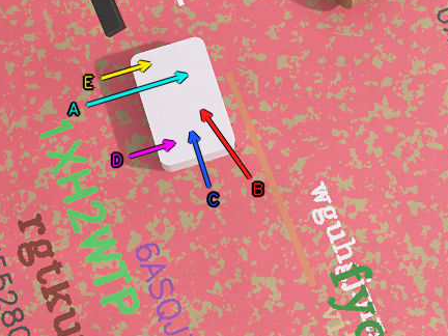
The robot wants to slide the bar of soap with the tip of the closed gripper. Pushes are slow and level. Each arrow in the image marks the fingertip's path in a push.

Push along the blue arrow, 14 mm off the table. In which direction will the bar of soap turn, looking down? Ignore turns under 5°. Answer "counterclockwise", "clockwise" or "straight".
straight
